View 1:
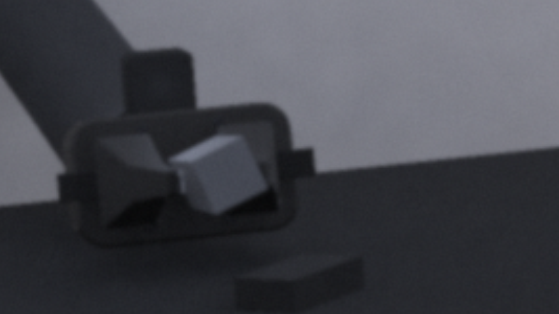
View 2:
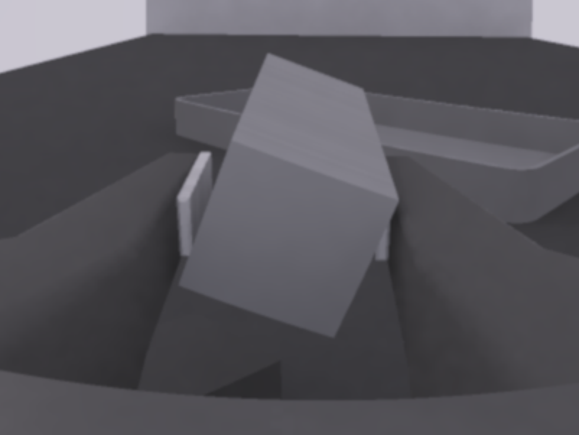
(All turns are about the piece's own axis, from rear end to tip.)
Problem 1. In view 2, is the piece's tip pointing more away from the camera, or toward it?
away
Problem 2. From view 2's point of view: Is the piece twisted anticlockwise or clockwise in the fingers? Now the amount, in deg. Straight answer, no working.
clockwise, 20°
